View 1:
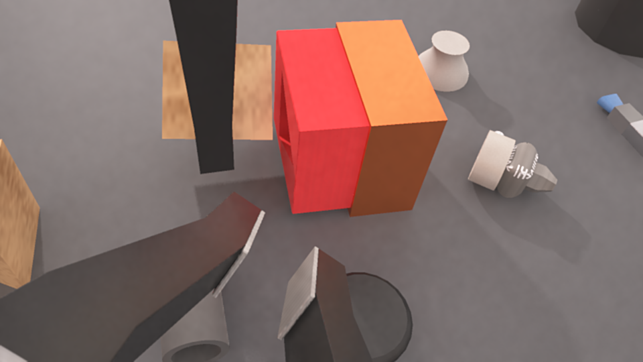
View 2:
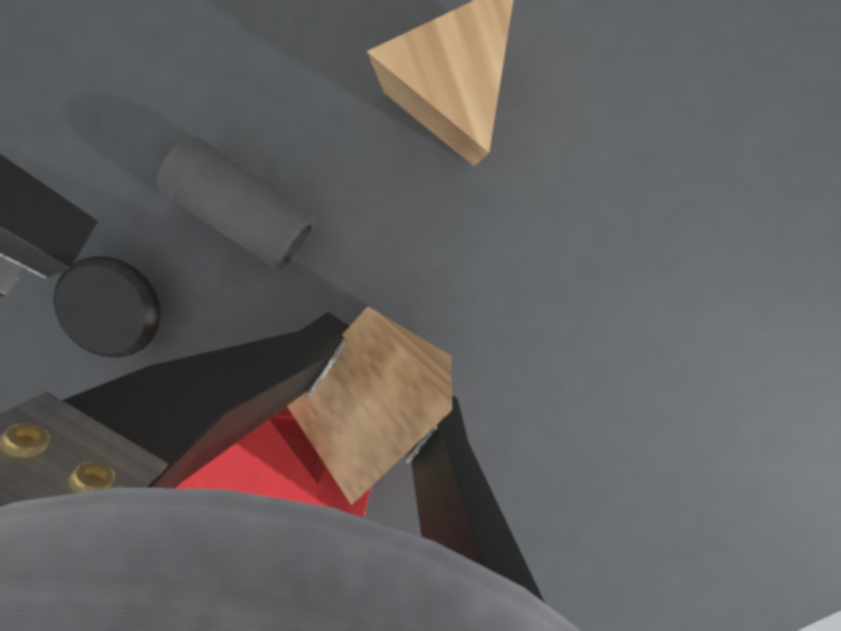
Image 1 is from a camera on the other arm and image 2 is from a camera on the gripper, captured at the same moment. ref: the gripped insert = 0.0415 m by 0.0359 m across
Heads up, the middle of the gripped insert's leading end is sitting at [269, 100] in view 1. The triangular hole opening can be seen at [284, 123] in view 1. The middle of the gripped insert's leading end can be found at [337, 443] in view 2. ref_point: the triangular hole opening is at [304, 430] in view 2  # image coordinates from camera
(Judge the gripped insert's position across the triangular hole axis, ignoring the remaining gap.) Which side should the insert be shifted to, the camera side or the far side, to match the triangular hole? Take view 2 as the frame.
The far side, 2.2 mm.
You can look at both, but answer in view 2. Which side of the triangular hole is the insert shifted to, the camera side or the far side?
The camera side, 2.2 mm.
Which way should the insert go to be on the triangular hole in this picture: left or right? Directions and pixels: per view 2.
left
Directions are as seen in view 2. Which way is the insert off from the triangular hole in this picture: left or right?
right
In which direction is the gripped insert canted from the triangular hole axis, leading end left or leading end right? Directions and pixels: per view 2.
Left
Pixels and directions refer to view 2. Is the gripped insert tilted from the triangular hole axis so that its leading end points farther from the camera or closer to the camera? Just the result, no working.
Farther
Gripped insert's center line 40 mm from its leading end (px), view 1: [176, 97]
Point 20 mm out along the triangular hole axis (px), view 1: [238, 127]
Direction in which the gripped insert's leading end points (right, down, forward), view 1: [0.98, 0.00, 0.19]
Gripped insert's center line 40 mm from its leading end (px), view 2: [414, 365]
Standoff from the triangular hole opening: 5.2 mm
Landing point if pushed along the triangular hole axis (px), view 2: [328, 454]
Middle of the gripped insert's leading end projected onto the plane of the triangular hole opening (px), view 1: [280, 99]
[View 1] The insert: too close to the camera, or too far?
Too far
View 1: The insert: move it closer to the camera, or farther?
Closer
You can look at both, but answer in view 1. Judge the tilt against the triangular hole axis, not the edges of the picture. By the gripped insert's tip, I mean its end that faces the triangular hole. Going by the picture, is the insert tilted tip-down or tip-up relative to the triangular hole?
tip-down
